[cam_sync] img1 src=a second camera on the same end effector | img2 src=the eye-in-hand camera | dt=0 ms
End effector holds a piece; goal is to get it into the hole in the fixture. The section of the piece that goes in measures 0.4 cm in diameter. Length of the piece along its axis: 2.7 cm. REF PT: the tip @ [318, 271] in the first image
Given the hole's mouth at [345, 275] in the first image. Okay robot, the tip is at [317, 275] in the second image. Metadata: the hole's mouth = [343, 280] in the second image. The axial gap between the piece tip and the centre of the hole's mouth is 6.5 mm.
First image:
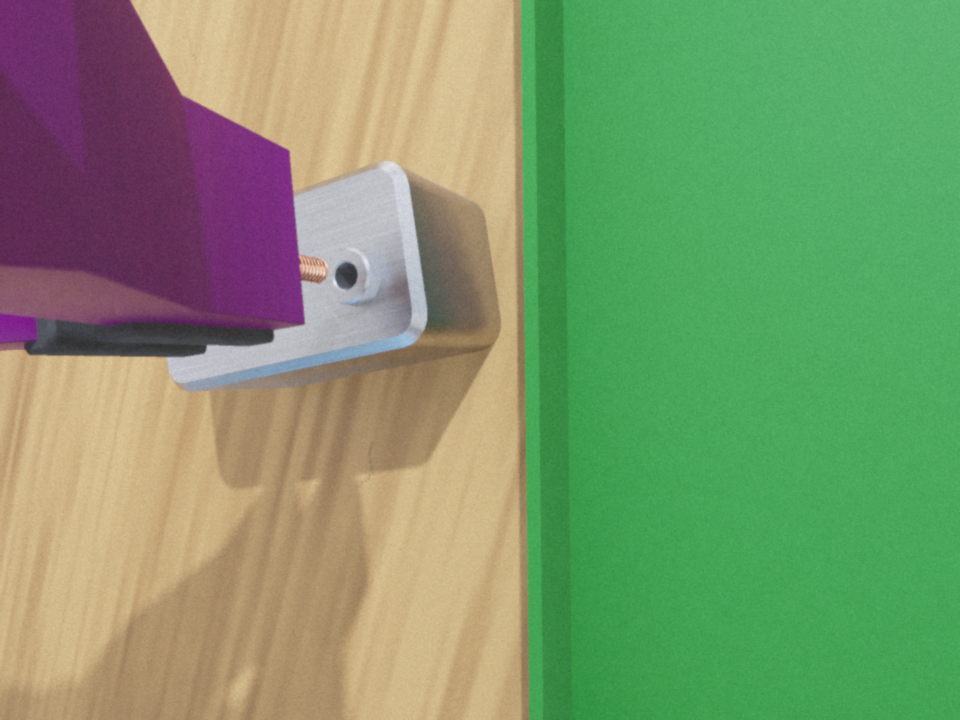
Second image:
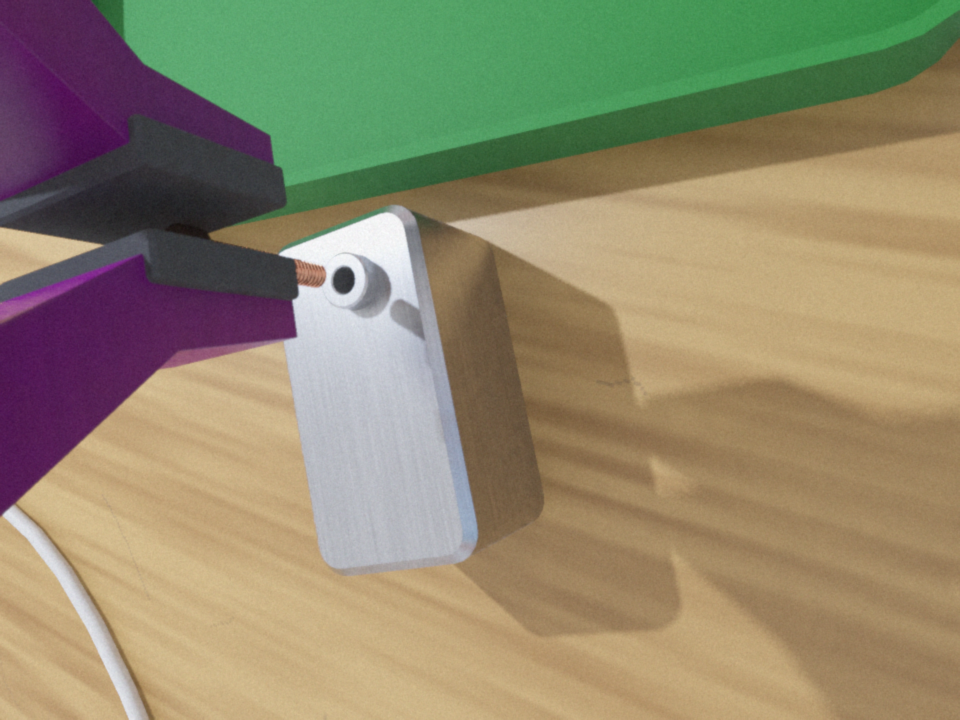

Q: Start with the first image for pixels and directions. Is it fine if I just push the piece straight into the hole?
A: Yes. It's lined up and straight, so slide it straight in.
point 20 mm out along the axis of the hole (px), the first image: [255, 258]
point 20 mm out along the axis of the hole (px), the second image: [252, 263]
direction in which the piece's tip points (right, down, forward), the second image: [0.43, 0.01, 0.90]
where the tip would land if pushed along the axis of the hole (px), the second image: [343, 280]
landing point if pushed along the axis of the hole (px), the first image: [344, 276]

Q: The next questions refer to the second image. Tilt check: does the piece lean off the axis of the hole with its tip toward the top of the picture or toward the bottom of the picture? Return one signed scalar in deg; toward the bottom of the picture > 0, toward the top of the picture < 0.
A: 0
